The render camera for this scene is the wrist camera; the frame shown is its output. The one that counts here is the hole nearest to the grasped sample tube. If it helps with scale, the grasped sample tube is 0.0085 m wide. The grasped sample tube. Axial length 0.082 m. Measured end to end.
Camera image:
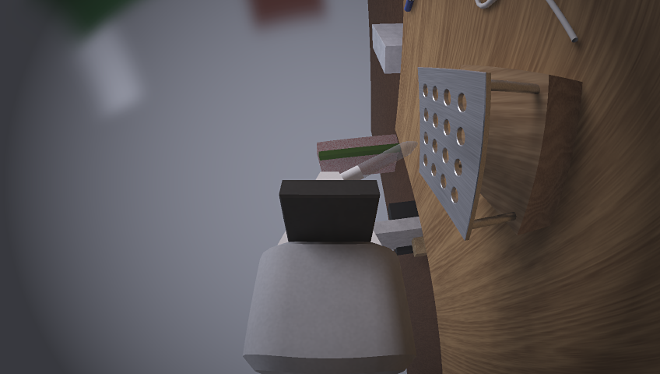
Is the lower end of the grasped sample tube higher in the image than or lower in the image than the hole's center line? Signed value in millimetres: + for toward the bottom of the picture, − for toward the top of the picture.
-3.0
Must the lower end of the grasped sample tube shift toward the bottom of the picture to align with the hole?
Yes
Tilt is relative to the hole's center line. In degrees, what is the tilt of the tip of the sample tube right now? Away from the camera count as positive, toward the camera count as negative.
+9°
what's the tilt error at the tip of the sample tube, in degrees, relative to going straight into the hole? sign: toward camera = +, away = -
-9°
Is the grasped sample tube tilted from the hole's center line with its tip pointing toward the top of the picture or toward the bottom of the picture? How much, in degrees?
20° up
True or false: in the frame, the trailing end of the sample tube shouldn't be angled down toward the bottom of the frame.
True
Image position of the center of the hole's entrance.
(434, 146)
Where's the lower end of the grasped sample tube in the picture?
(417, 142)
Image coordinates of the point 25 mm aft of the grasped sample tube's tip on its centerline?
(383, 160)
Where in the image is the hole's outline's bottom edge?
(435, 153)
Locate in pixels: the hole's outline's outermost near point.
(437, 146)
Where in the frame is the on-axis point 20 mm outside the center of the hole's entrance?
(405, 148)
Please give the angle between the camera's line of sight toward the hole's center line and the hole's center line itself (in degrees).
68
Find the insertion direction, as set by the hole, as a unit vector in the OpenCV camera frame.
[0.99, -0.10, -0.08]
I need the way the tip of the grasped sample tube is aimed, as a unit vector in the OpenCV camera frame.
[0.89, -0.45, 0.03]
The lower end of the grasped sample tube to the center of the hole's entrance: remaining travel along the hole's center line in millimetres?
12.7 mm
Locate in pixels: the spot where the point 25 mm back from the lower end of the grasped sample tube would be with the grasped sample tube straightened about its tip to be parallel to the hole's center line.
(378, 146)
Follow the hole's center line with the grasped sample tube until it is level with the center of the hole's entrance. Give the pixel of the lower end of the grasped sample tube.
(435, 141)
